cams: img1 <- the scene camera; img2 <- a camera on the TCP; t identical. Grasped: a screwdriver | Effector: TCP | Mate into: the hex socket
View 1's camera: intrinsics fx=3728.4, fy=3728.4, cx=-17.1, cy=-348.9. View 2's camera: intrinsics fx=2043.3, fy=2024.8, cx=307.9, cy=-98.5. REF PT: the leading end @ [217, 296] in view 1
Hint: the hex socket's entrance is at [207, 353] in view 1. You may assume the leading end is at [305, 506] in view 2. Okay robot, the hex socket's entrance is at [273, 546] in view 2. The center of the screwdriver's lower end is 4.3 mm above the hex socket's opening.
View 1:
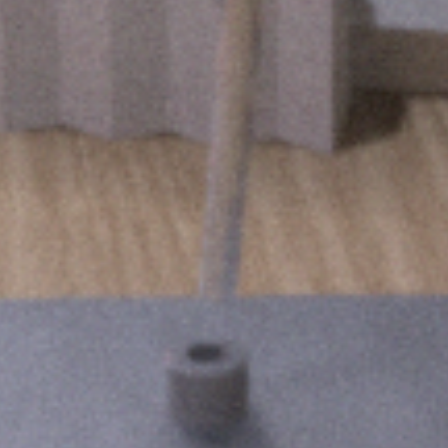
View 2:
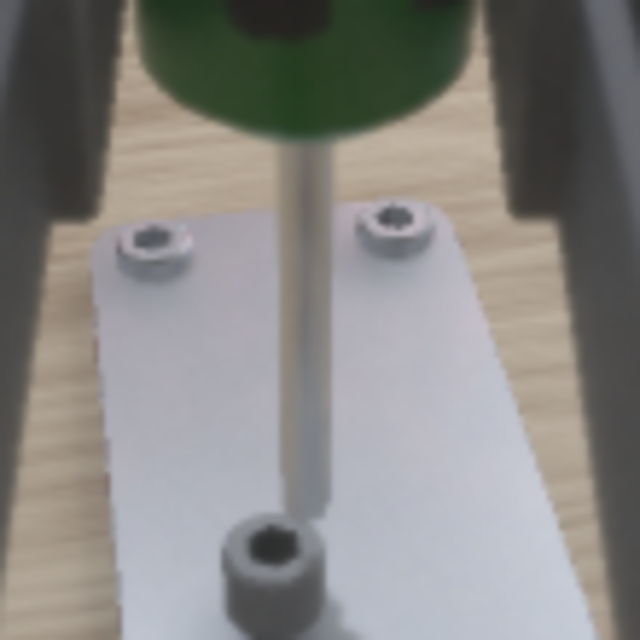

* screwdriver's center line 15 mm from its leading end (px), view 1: [232, 134]
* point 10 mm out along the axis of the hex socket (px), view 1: [206, 245]
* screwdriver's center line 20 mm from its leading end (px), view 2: [305, 286]
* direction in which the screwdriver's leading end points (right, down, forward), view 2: [0.00, 0.84, 0.54]
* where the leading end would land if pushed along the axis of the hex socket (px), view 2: [305, 553]
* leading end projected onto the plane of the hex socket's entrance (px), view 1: [218, 342]
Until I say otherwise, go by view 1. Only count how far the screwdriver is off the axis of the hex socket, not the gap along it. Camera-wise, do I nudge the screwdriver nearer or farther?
nearer
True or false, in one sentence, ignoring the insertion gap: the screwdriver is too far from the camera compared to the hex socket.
True, it is too far from the camera.
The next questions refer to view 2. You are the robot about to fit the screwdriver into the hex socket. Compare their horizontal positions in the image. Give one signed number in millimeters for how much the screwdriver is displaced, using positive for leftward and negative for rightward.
-2 mm
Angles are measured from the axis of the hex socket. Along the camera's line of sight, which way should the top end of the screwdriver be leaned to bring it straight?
Away from the camera
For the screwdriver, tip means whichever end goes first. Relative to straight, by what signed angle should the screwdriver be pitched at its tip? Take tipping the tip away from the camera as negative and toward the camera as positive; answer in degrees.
+5°
